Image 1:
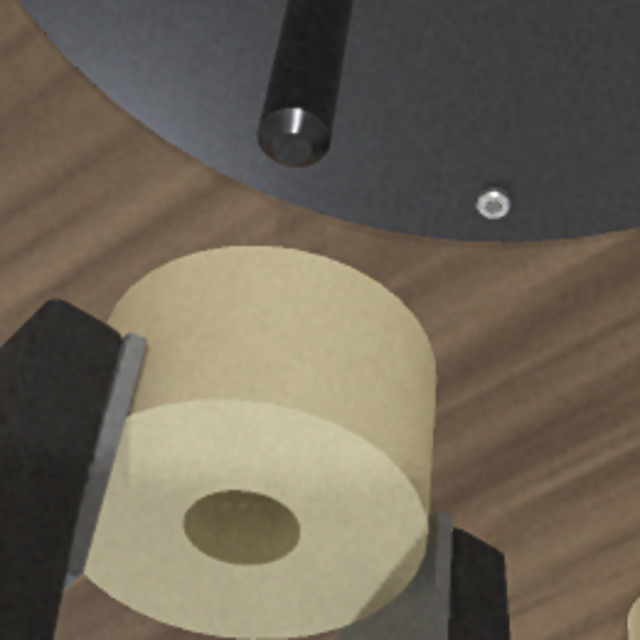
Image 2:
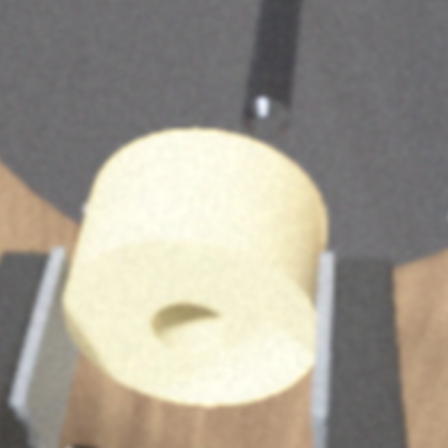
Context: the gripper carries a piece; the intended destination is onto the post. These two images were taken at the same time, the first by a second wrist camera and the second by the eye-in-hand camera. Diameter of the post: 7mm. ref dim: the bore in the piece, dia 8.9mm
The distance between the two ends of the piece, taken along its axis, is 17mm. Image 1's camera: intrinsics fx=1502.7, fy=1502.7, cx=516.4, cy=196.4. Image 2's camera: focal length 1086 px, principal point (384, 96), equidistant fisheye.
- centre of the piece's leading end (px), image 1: (270, 369)
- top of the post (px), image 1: (291, 148)
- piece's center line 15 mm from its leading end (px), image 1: (245, 507)
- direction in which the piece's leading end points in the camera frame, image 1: [0.00, -0.62, 0.78]
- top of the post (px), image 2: (265, 126)
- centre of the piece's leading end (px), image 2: (208, 218)
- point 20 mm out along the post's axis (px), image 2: (251, 230)
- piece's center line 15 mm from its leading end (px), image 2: (193, 314)
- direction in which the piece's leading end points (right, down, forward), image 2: [0.00, -0.62, 0.78]
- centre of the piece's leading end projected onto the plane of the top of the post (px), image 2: (228, 99)
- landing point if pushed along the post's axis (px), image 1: (300, 202)
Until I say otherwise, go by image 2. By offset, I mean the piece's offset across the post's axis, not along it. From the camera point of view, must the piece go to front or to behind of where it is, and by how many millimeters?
To behind, 3.7 mm
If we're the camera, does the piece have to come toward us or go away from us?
away from us
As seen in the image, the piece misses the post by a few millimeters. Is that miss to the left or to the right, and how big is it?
To the left, 5.4 mm
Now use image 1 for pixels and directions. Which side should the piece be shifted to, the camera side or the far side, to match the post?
The camera side, 6.3 mm.
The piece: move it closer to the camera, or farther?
Closer
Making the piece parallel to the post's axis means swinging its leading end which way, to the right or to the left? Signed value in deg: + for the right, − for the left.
0.0
